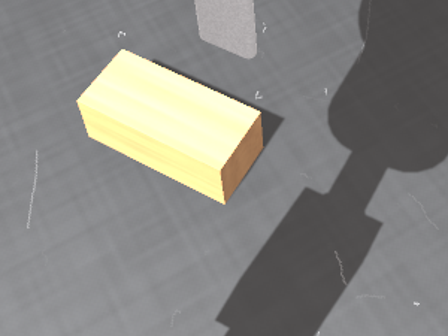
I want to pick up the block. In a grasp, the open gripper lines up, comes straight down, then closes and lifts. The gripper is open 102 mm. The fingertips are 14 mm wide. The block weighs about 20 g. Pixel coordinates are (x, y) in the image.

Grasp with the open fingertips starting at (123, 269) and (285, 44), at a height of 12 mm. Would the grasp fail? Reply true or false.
false
